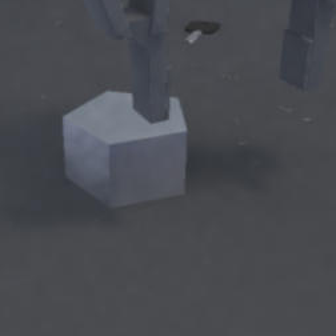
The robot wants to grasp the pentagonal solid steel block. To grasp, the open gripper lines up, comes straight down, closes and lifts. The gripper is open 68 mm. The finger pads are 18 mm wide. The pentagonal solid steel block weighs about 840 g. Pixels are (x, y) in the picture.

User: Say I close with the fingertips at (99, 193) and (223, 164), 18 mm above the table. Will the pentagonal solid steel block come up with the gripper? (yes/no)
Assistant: no
